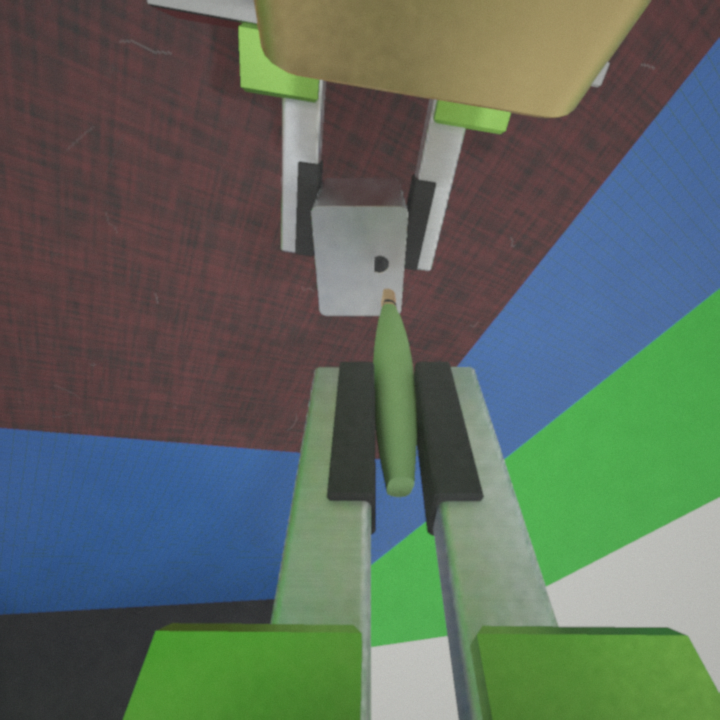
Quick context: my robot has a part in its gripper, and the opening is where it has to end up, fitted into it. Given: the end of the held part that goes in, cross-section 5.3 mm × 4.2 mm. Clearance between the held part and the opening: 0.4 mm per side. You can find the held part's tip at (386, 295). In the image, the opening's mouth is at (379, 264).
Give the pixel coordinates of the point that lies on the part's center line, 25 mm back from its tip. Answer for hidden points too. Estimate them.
(390, 343)
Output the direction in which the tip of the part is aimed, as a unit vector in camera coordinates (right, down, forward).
[0.01, -0.64, 0.77]
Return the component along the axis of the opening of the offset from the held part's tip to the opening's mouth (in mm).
13
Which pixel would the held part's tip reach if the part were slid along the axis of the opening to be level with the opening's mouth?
(385, 276)
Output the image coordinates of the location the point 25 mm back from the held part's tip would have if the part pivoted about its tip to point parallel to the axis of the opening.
(391, 343)
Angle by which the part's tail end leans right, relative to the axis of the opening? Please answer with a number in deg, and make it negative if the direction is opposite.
-0.5
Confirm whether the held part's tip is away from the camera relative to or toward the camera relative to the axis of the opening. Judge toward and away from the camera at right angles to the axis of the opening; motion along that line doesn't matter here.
away
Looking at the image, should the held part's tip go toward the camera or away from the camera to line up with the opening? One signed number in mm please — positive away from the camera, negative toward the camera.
-5
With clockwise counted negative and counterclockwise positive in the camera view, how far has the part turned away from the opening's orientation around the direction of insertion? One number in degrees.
-7.8°
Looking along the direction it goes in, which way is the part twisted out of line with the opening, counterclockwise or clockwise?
It's twisted 7.8° clockwise out of line.
